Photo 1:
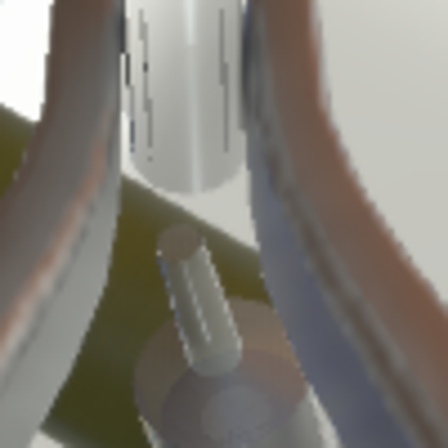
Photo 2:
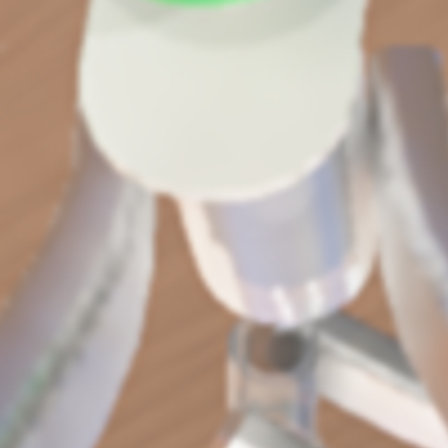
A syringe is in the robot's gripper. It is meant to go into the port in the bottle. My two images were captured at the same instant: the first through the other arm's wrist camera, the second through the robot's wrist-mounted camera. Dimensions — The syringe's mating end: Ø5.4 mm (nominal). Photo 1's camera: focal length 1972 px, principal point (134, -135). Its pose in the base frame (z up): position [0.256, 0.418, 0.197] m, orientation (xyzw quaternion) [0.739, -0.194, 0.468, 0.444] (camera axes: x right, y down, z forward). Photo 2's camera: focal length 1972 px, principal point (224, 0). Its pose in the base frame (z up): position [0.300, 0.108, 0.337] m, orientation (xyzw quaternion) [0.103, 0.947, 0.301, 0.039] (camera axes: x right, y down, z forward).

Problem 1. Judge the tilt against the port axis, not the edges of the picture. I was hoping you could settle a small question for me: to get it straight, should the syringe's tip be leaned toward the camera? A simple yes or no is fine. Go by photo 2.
Yes
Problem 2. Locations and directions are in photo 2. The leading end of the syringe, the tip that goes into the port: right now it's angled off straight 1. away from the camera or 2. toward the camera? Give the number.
1
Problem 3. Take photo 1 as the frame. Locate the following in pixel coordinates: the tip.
(179, 243)
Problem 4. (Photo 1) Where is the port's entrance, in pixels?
(188, 151)
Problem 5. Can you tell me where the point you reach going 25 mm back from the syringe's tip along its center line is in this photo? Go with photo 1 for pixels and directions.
(232, 406)
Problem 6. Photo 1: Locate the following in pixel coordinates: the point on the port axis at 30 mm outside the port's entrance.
(197, 365)
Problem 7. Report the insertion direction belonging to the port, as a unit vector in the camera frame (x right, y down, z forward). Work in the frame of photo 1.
[-0.05, -0.79, -0.62]
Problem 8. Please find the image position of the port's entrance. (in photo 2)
(274, 345)
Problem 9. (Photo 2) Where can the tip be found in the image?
(299, 303)
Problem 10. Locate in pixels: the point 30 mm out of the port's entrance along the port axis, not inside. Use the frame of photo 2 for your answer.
(279, 203)
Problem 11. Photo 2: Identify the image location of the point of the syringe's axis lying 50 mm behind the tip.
(259, 103)
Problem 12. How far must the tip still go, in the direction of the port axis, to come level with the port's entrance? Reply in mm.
10 mm
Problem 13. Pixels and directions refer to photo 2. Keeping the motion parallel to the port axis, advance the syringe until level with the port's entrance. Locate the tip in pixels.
(296, 345)
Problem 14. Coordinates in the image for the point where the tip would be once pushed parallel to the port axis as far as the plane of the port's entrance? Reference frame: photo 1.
(175, 169)
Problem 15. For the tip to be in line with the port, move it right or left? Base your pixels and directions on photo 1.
right
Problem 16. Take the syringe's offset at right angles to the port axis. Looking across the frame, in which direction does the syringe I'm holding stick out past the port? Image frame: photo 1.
To the left.
